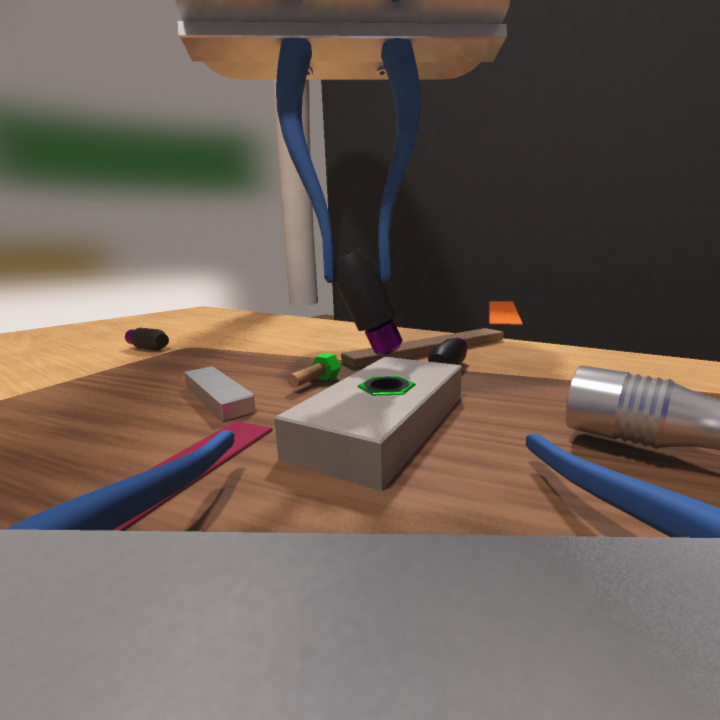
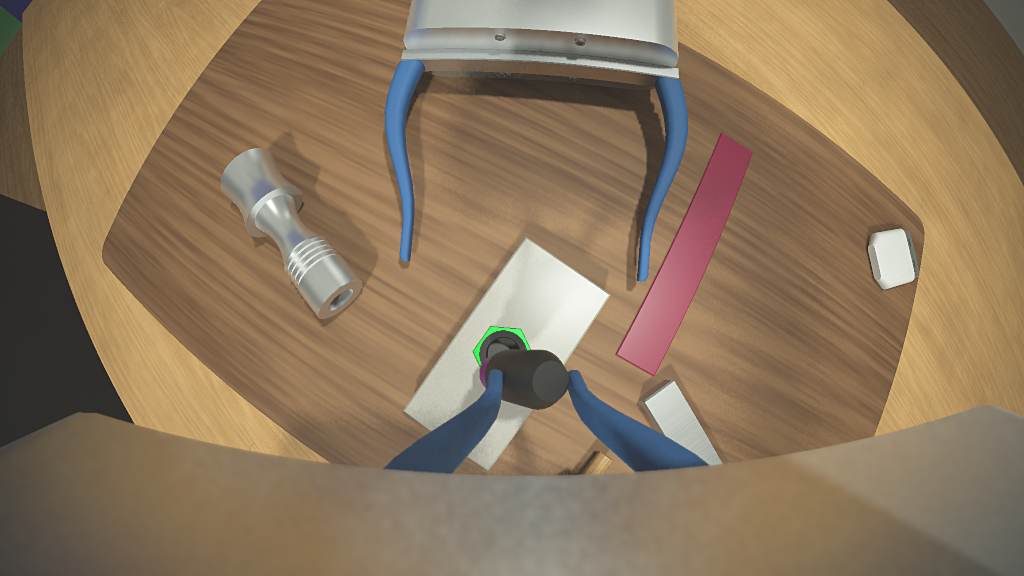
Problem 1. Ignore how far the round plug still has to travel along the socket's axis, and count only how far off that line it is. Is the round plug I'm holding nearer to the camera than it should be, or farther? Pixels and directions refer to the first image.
It's farther than it should be.
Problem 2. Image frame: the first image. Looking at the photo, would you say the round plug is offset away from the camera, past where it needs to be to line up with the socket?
Yes
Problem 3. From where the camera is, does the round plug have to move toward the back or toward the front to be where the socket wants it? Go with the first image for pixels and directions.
front
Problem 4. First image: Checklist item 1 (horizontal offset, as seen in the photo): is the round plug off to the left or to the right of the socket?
Right
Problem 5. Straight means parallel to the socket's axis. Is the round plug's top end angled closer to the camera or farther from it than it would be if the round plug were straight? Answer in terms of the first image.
It's angled closer to the camera.
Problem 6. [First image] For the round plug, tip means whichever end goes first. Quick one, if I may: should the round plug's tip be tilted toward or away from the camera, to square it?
Toward
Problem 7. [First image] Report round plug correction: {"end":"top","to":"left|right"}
{"end":"top","to":"right"}
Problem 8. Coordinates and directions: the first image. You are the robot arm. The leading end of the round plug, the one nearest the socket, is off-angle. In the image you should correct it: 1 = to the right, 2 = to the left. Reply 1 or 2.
2
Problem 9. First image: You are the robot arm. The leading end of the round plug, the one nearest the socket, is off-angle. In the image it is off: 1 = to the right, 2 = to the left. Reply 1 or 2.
1
